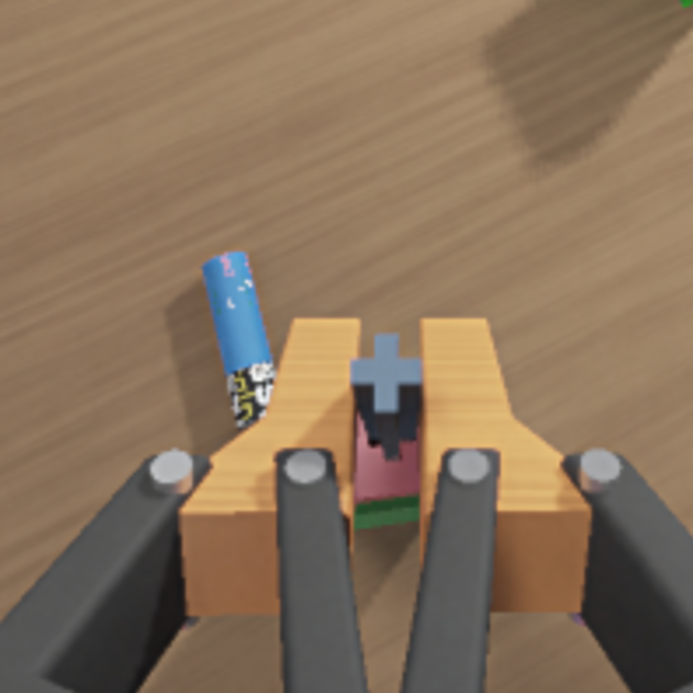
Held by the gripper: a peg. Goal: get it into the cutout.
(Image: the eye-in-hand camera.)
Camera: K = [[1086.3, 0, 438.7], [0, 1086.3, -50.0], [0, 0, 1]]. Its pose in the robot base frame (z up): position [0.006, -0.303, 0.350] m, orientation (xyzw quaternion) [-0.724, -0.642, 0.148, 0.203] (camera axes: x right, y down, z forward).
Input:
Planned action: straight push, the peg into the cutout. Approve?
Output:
No. Roll the peg 7.3° anticlockwise, as seen from its back end. Then push it straight in.
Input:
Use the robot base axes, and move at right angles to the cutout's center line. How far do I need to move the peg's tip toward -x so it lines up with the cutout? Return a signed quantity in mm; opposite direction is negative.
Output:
0
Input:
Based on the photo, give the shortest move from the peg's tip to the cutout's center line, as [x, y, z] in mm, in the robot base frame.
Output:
[-0.1, 0.0, 0.0]
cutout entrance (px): (391, 436)
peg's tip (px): (392, 431)
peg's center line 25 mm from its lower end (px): (390, 415)
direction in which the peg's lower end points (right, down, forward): [-0.03, 0.48, 0.88]
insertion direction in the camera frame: [-0.05, 0.48, 0.87]
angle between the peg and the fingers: 50.5°
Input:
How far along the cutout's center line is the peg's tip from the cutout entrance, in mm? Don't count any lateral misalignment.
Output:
Unclear when looking along the axis: probably 0 to 13 mm. A side view would settle it.
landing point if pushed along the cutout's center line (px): (391, 436)
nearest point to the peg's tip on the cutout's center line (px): (391, 430)
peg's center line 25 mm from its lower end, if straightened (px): (393, 415)
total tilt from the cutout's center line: 1.1°
